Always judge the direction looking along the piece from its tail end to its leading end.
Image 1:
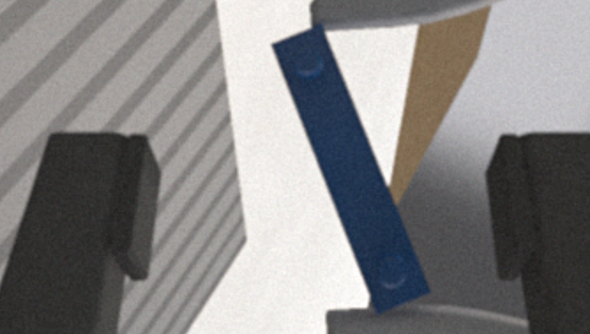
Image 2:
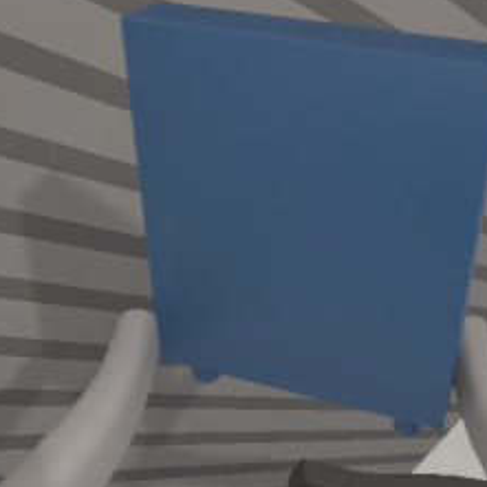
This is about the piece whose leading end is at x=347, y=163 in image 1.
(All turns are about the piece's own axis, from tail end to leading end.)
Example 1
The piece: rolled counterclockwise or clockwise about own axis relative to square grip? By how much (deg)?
clockwise, 19 degrees
